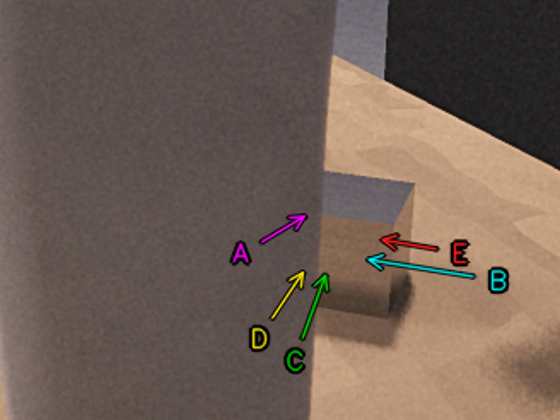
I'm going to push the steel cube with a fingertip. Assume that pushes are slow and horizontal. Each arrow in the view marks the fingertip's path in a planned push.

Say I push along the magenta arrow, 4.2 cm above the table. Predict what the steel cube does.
It slides, and turns clockwise by about 20° (seen from above).
